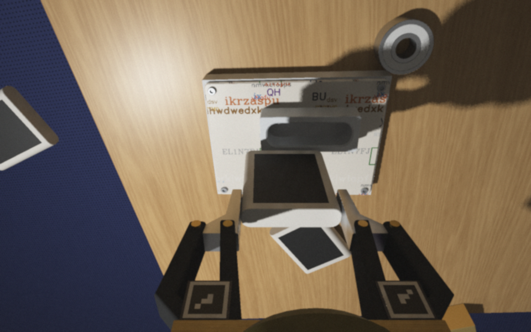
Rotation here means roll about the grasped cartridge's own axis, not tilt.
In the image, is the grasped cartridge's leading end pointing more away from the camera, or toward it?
Away
